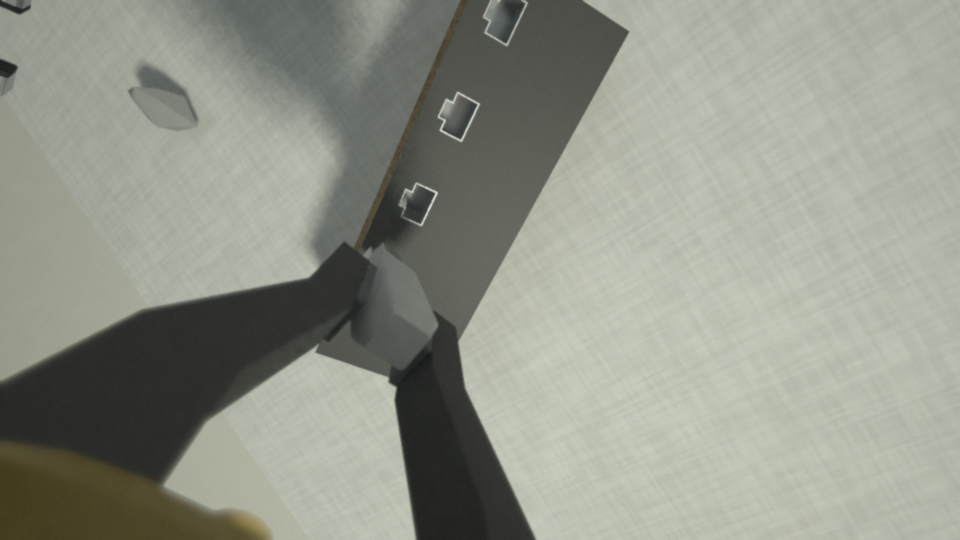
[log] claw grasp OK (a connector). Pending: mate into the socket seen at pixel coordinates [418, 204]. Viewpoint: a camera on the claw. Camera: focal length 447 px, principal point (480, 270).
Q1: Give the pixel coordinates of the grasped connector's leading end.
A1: (379, 262)

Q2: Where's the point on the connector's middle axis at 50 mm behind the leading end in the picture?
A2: (395, 331)

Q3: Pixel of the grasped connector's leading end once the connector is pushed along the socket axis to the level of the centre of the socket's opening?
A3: (382, 250)

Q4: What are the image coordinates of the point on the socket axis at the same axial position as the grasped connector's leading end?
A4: (418, 213)

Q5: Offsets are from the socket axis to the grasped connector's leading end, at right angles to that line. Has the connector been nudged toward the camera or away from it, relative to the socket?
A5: Away from it

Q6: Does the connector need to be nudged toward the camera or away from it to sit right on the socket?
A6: Toward it

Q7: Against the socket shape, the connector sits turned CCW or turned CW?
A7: CW

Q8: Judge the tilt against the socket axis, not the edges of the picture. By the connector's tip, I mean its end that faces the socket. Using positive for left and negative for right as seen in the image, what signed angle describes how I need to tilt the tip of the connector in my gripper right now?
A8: -8°

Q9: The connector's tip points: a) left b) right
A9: a

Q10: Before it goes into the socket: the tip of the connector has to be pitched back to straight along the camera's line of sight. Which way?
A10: Toward the lens

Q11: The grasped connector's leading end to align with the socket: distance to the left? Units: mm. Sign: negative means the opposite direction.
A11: -9.4
